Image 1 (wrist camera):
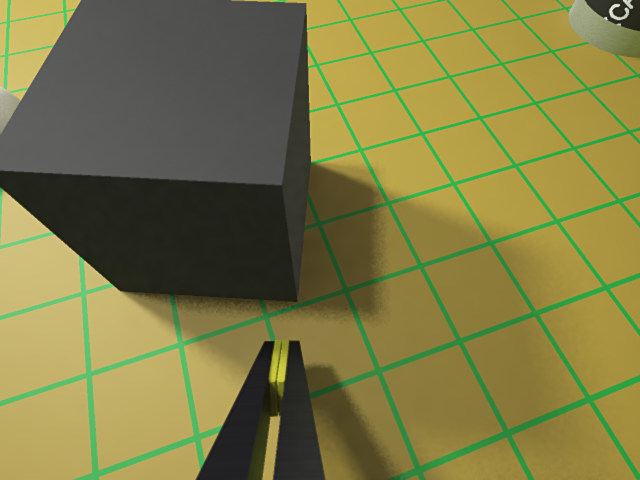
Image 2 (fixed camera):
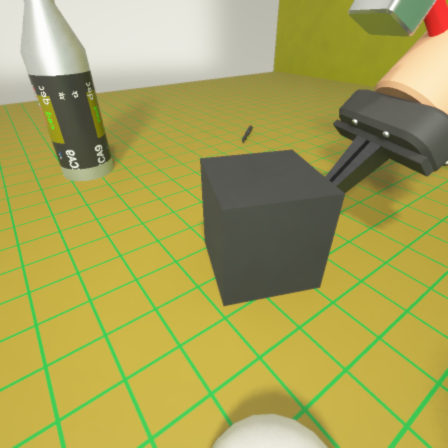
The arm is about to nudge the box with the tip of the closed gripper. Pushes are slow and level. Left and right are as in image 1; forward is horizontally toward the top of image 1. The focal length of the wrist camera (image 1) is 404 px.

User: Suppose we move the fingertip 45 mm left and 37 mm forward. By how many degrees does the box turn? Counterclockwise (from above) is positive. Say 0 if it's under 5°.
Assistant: -17

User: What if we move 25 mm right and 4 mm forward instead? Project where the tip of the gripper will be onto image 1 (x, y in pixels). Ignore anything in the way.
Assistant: [362, 342]
